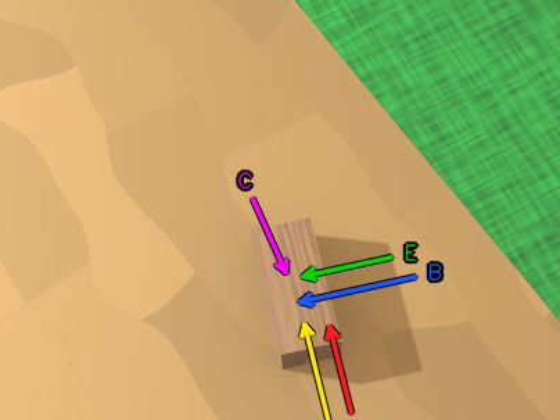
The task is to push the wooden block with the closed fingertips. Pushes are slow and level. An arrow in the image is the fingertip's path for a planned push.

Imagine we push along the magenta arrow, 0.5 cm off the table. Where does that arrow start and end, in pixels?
From [252, 199] to [285, 272]

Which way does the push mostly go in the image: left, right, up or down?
down

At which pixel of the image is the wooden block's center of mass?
[296, 293]

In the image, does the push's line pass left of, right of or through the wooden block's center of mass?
Through it

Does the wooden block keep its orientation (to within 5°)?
Yes.
